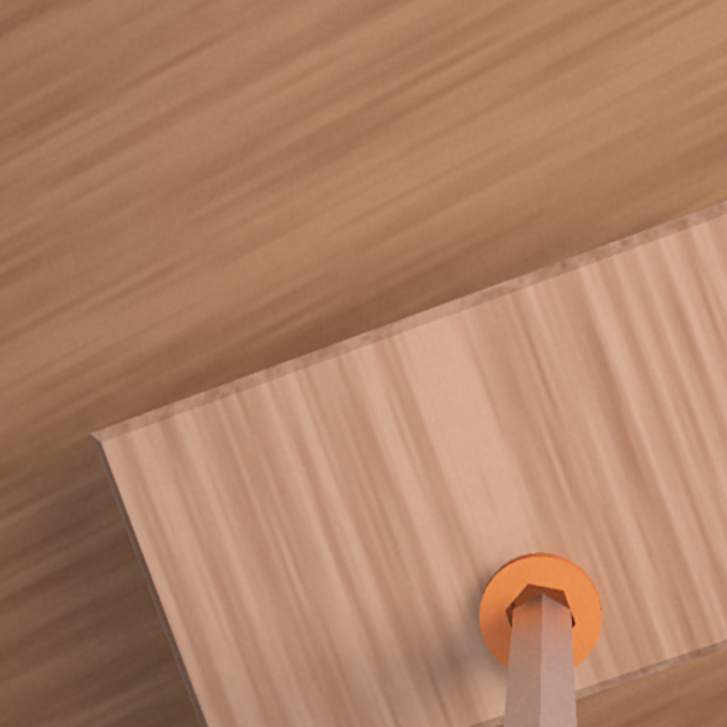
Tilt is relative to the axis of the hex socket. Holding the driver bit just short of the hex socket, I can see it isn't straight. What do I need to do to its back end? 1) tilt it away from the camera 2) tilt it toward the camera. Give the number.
2

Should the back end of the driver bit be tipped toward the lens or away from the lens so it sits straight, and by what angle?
Toward the lens, 5°

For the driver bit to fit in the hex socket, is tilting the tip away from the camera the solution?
Yes

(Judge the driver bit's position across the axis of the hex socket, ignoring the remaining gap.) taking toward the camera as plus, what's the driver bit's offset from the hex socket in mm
-1 mm

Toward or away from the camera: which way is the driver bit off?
Away from the camera

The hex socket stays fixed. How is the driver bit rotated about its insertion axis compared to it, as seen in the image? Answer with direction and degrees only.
clockwise 20 degrees

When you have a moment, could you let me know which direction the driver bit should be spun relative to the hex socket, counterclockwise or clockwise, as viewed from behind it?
Counterclockwise

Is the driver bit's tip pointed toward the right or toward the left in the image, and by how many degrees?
Toward the left, 2°

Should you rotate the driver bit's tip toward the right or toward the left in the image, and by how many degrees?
Toward the right, 2°

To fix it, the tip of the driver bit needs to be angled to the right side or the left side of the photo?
It needs to be angled to the right side.
